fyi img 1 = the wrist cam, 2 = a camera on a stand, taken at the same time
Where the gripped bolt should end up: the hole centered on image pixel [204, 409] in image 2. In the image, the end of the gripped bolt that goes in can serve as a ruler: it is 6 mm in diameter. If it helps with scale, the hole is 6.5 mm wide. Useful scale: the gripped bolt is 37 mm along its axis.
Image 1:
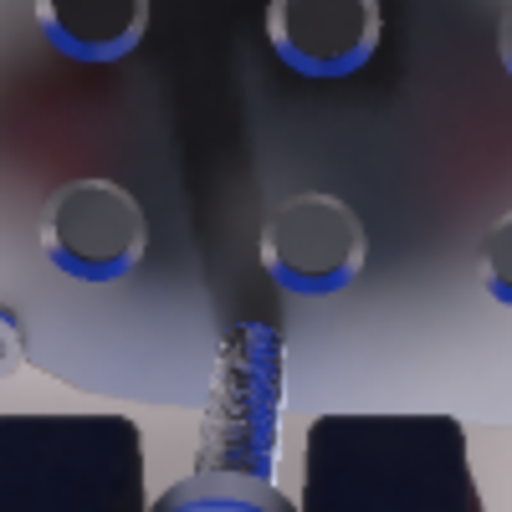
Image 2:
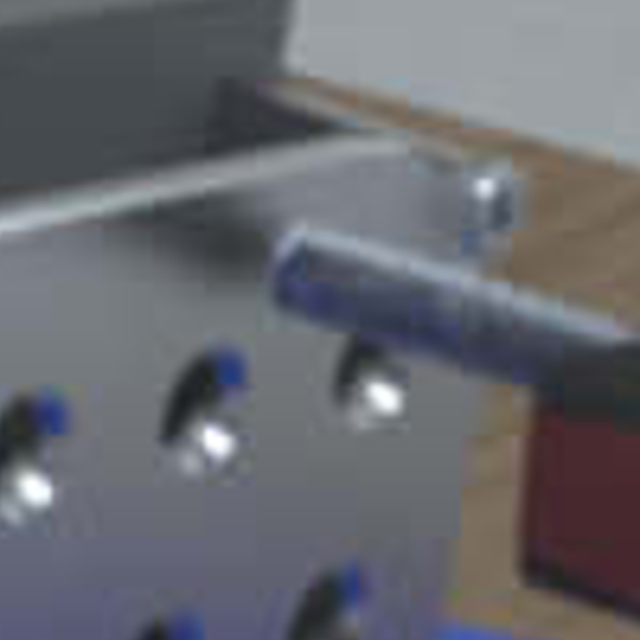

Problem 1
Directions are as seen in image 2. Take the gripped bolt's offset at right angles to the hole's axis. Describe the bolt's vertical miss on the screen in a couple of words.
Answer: Too far up
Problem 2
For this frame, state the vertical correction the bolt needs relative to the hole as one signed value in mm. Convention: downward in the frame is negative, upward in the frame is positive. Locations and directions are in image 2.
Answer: -10 mm
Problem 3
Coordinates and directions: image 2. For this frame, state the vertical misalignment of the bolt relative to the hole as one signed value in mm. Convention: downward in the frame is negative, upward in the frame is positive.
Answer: +10 mm
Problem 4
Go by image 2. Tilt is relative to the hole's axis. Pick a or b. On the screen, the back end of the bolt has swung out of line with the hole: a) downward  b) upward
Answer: b
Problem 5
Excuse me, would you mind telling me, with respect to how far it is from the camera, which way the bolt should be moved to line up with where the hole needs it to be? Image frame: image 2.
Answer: Nearer the camera
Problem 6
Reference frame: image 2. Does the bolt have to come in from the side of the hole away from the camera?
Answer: Yes
